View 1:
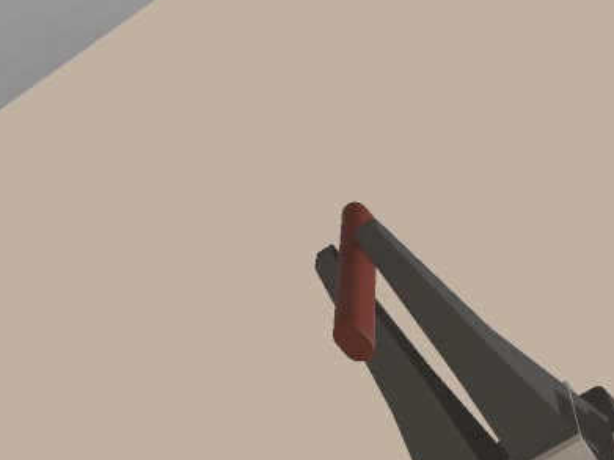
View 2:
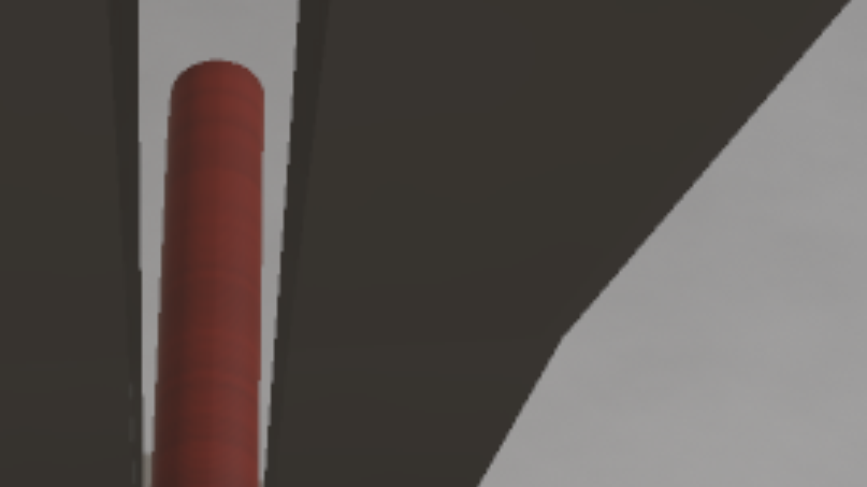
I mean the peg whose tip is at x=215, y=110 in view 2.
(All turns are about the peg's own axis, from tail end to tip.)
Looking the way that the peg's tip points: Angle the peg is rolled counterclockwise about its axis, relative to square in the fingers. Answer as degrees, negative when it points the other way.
-4
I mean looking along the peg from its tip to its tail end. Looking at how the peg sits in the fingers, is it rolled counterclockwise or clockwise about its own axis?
counterclockwise
